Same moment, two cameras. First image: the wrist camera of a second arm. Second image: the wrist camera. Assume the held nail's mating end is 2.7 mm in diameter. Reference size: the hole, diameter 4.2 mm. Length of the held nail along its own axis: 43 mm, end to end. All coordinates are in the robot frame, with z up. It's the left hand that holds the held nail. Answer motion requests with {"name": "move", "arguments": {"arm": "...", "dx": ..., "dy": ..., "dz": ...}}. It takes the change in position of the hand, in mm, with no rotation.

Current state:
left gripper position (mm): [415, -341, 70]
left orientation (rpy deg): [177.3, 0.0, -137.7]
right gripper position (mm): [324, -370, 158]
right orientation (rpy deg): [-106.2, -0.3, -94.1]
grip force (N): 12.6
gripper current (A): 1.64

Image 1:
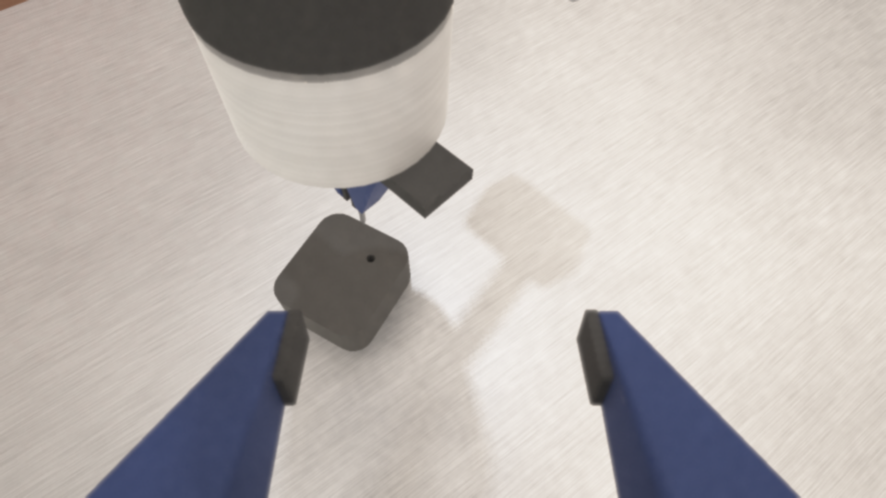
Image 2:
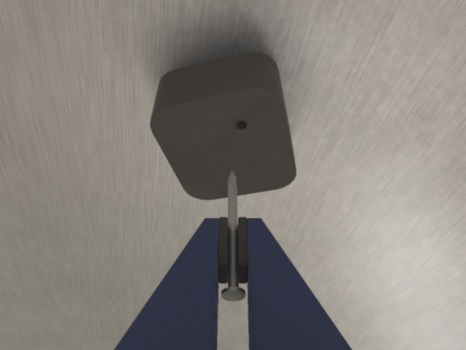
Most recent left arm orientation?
[177.3, 0.0, -137.7]
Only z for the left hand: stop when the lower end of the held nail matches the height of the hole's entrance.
{"name": "move", "arguments": {"arm": "left", "dx": 0, "dy": 0, "dz": -25}}
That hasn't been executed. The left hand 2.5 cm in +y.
{"name": "move", "arguments": {"arm": "left", "dx": 0, "dy": 25, "dz": 0}}
